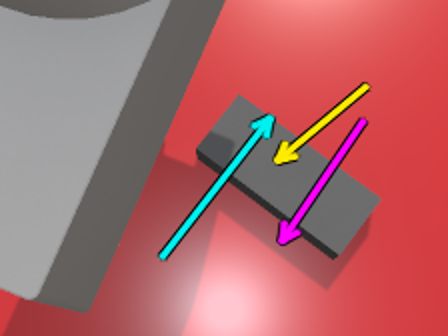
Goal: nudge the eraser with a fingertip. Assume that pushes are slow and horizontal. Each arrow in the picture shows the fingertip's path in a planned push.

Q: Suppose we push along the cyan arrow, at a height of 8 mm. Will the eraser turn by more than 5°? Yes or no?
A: Yes
